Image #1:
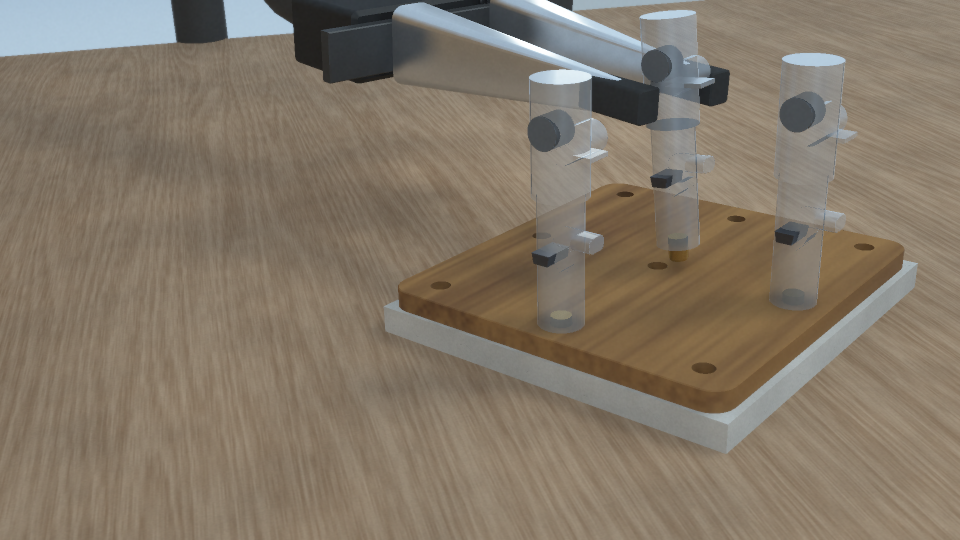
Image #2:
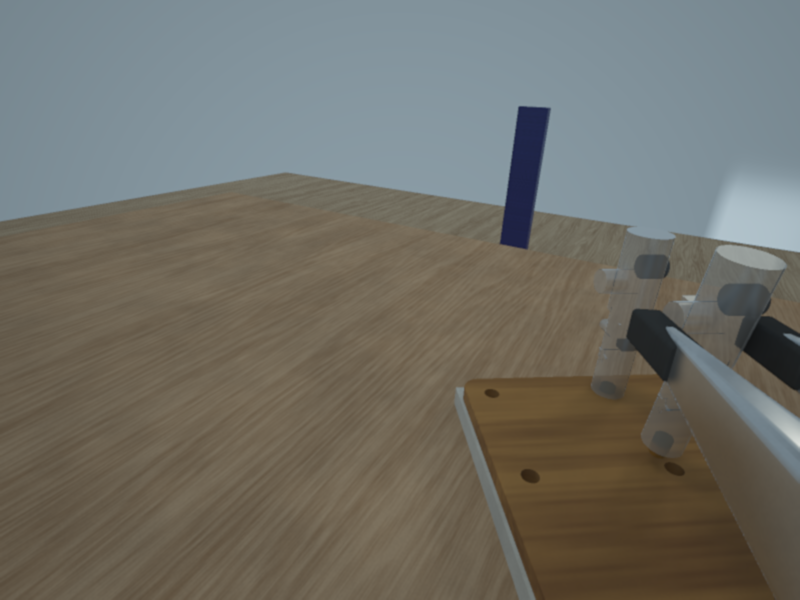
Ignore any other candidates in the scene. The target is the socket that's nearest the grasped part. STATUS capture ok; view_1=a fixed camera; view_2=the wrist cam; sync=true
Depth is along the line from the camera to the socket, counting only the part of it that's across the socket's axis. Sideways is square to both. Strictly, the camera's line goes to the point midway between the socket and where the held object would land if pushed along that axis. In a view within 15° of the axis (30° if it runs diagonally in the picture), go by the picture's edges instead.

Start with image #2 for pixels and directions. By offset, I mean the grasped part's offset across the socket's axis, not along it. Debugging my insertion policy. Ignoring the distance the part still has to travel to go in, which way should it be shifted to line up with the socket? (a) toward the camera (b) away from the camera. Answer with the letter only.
a
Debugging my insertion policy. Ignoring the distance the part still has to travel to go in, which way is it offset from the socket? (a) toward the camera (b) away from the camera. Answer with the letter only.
b
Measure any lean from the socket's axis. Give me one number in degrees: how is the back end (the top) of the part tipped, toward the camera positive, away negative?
+3°
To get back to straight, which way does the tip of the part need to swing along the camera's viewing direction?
Toward the camera
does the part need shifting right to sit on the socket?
yes
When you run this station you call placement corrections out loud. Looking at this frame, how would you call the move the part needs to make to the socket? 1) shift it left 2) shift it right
2
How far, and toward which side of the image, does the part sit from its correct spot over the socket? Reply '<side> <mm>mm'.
left 7.5mm
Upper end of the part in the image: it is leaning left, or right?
right
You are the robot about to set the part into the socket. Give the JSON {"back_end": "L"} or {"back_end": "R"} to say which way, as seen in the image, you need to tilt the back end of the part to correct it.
{"back_end": "L"}
